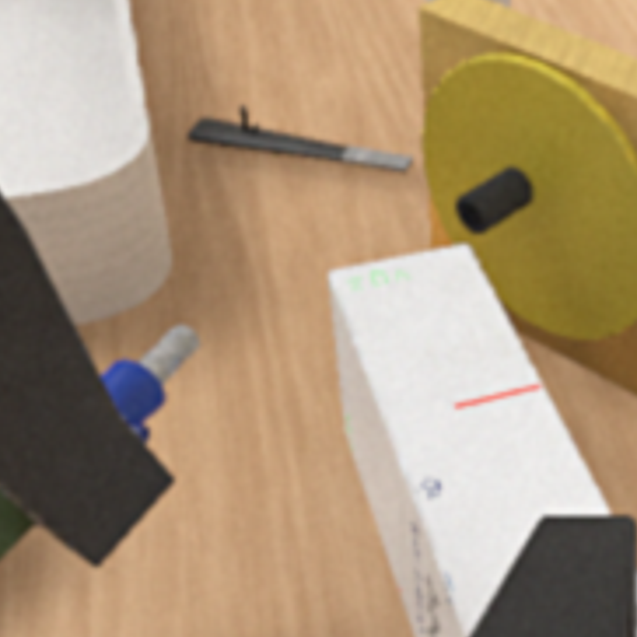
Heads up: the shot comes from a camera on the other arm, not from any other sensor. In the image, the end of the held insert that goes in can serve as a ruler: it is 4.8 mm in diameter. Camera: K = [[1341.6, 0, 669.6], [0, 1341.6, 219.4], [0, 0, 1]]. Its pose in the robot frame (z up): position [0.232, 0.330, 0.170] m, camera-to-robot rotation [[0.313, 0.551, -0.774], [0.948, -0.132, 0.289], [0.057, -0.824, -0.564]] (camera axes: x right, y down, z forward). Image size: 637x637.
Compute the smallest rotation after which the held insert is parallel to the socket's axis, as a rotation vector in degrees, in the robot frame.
[2, 1, -18]
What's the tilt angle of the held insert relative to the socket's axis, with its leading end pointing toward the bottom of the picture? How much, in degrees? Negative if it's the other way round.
-11
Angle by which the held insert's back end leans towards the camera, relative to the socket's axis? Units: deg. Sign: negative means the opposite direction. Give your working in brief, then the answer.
If it were straight, the held insert would be seen about 66° from end-on
It's seen about 52° from end-on
Its back end leans 66 - 52 = 14° nearer to the camera, so its leading end points further from the camera
=> 14
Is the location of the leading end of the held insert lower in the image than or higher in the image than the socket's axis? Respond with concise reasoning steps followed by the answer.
Leading end at (186,338), socket at (470,215)
Gap along the axis ≈ 54.8 mm
Pushed straight in, it lands at (447,184)
Its miss has a component of 38.1 px toward the top of the picture
Scale that way ≈ 5.75 px/mm
Offset = 38.1 / 5.75 = 6.6 mm
=> Higher
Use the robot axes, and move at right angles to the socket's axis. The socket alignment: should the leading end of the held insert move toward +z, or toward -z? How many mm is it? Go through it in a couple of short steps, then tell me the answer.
Move toward the bottom of the picture ≈ 6.6 mm, along [0.56, 0.40, -0.73]
Move further from the camera ≈ -0.7 mm, along [-0.59, -0.42, -0.69]
z: 6.6 × -0.73 + -0.7 × -0.69 = -4.3 mm
=> 4.3 mm -z
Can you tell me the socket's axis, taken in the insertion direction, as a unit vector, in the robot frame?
[-0.59, 0.81, 0.00]
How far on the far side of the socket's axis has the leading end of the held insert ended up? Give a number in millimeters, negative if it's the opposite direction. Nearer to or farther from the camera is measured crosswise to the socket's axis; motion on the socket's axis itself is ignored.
0.7
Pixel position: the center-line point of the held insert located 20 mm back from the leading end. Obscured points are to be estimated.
(98,423)
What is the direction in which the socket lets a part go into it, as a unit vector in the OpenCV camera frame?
[0.59, -0.43, 0.69]
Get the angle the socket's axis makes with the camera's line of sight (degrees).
53
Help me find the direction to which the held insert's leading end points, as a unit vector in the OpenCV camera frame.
[0.30, -0.50, 0.81]
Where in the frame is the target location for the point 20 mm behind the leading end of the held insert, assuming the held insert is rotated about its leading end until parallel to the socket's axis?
(64,410)
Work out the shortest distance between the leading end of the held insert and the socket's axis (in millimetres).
6.7
